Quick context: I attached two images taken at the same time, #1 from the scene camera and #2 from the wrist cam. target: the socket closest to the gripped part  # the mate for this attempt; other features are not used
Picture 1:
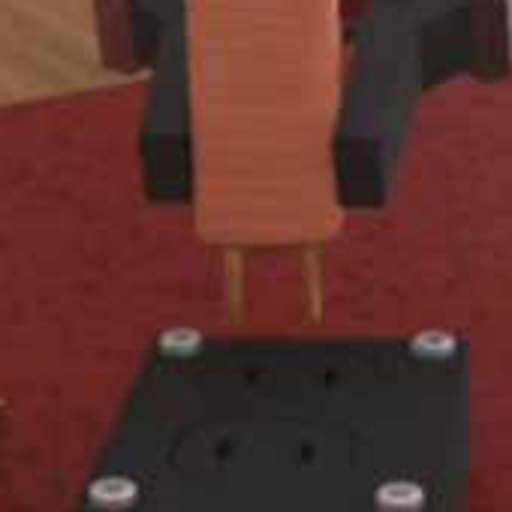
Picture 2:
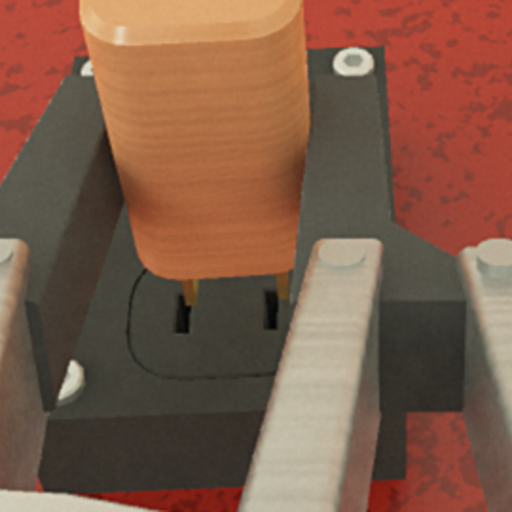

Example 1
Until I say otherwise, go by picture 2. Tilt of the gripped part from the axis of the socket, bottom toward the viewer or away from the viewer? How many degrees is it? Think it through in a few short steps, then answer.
Bottom at (238, 284)
50 mm back along its center line: (200, 31)
If it were straight, that would be at (199, 20)
The difference has a component of 10.6 px toward the viewer
At about 6.05 px/mm, that's 10.6 / 6.05 = 1.8 mm
Its top leans asin(1.8 / 50) = 2° that way, so its bottom points away from the viewer
Answer: away, 2°
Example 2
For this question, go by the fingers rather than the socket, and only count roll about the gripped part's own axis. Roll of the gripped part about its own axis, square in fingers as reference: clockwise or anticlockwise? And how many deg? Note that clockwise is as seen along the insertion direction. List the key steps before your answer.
Across its bottom, its midline runs from (187, 288) to (289, 281)
Square in the fingers, that would run from (187, 284) to (288, 285)
So it's rolled about 5° anticlockwise
Answer: anticlockwise, 5°
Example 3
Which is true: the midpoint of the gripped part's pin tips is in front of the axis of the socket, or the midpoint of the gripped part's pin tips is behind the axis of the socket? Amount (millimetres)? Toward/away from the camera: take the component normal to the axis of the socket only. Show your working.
Picture 2: bottom at (238, 284), socket at (227, 310)
Picture 1: bottom at (274, 321), socket at (289, 375)
Let g be the gap along the axis, d the offset away from picture 2's camera, and s the offset to the right in picture 2
s ≈ 2.1 mm
In picture 2 it looks 3.2 mm out along the axis: 0.58 g + 0.81 d - 0.01 s = 3.2
In picture 1 it looks 8.8 mm out along the axis: 0.93 g - 0.38 d = 8.8
Solving: g = 8.6 mm, d = -2.2 mm
Answer: in front, 2.2 mm
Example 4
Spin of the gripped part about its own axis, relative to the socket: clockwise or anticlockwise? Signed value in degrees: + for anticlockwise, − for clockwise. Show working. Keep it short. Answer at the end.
Across its bottom, its midline runs from (187, 288) to (289, 281)
Matched to the socket, that would run from (187, 286) to (289, 283)
So it's rolled about 2° anticlockwise
Answer: 2
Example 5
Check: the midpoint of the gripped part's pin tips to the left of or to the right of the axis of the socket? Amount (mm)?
right, 2.1 mm
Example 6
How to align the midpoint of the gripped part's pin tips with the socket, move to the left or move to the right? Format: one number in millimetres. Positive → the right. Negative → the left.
-2.1
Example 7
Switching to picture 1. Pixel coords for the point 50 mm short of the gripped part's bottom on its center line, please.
(262, 23)
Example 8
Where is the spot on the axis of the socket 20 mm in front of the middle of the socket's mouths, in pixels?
(284, 260)
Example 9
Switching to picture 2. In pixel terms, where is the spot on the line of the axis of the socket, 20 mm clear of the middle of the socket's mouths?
(213, 224)
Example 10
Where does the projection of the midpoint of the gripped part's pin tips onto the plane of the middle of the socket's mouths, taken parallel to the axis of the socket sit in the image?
(243, 320)
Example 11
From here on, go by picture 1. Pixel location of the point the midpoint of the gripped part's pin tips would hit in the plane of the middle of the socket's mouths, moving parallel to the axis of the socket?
(276, 370)
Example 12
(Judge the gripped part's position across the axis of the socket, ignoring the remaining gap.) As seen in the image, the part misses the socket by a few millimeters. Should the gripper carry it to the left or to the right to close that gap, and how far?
To the right, 2.1 mm
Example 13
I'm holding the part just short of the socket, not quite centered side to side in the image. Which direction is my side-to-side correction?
Rightward.
